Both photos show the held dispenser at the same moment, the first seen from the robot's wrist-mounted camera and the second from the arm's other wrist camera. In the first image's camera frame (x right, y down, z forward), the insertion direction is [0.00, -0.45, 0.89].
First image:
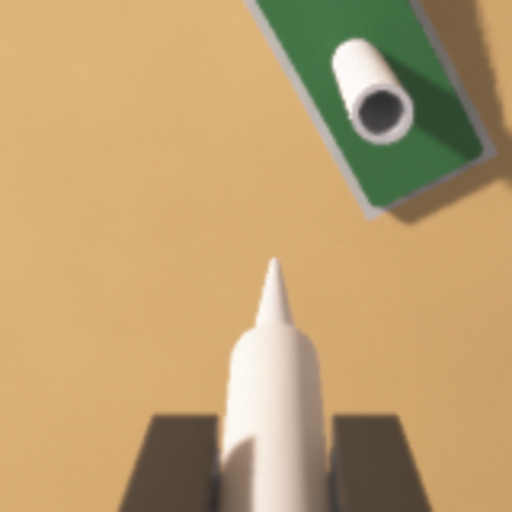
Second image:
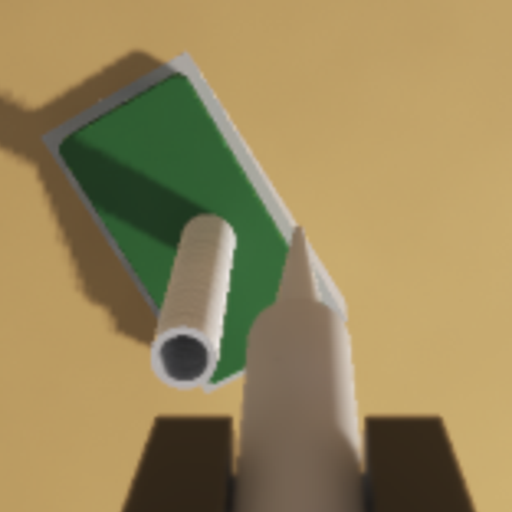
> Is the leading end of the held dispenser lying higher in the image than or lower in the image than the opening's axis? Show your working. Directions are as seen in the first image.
Tip at (275, 262), opening at (382, 113)
Gap along the axis ≈ 9.4 mm
Pushed straight in, it lands at (275, 246)
Its miss has a component of 134.3 px down in the image
Scale that way ≈ 5.23 px/mm
Offset = 134.3 / 5.23 = 25.7 mm
=> lower
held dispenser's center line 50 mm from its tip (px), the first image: (275, 371)
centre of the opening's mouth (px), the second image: (183, 358)
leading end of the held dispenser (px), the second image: (298, 229)
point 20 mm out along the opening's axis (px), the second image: (173, 408)
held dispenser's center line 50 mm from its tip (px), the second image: (298, 354)
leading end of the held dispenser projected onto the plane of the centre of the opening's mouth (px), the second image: (298, 212)

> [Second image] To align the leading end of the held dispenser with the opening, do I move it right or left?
left

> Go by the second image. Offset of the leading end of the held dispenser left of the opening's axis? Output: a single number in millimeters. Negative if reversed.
-16.0
